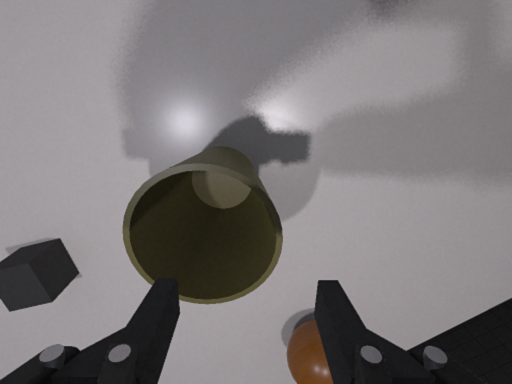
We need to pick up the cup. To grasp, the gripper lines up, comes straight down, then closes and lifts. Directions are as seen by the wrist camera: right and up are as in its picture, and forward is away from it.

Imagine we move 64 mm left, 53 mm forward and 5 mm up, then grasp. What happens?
The fingers miss it, and close on air.
